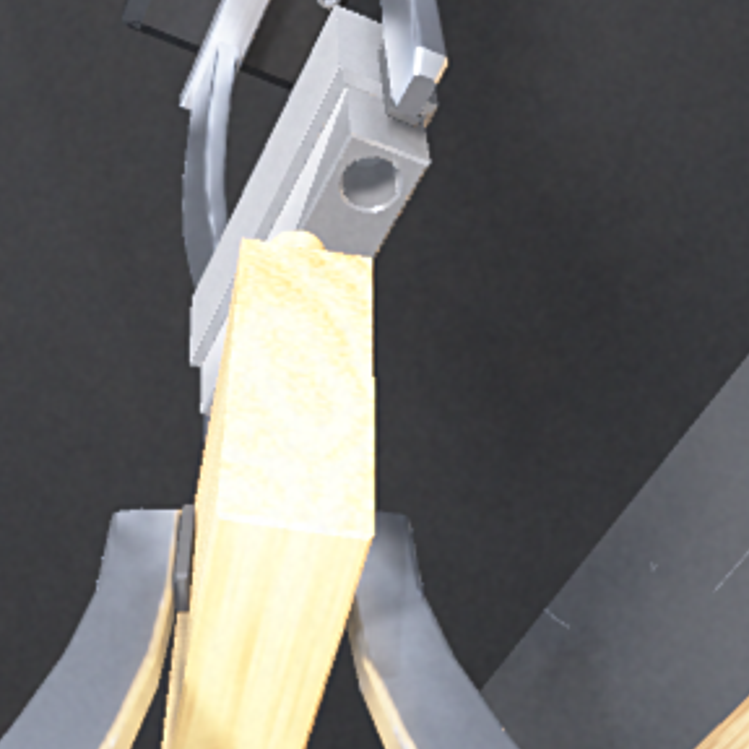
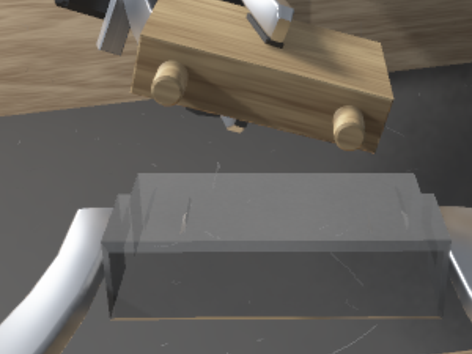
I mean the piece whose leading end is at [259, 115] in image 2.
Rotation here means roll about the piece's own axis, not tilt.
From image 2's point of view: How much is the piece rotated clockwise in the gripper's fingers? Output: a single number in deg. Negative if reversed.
-9

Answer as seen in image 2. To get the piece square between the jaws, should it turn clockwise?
Yes

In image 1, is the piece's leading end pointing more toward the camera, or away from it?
Away

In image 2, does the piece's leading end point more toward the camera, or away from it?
Toward
